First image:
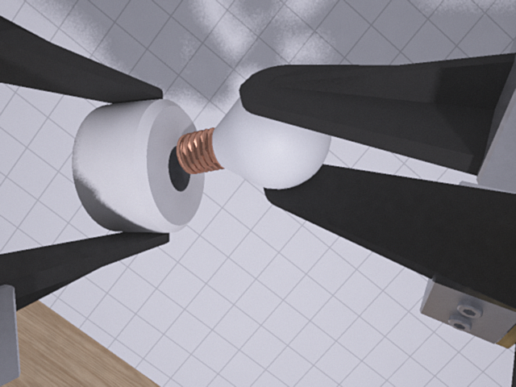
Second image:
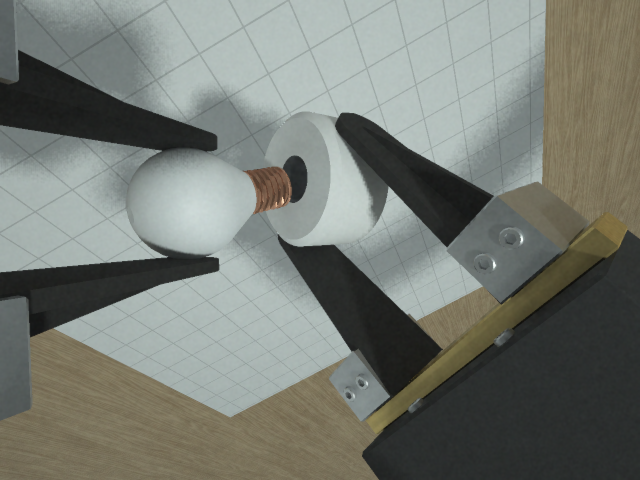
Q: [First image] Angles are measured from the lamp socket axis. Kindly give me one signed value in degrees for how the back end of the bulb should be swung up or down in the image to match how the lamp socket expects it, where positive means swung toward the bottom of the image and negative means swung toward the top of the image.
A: +7°
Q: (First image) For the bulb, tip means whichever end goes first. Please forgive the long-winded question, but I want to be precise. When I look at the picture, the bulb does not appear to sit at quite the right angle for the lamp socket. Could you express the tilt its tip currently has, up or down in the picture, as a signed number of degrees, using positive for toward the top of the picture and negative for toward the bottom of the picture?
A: -7°
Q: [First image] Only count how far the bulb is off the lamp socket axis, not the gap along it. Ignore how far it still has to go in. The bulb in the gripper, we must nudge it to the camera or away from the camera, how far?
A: To the camera, 1.8 mm.
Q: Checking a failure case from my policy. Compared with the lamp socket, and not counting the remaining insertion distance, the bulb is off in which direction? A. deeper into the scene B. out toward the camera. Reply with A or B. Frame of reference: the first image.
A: A
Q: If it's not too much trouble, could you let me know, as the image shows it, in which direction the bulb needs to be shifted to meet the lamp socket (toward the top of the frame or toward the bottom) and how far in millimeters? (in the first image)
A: Toward the bottom of the frame, 4.6 mm
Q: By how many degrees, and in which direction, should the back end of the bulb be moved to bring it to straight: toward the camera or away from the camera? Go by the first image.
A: 10°, away from the camera
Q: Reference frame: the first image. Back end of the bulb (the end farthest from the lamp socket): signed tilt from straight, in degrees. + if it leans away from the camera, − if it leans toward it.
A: -10°
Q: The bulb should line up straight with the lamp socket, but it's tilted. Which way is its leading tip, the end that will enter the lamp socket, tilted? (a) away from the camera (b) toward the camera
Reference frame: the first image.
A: a
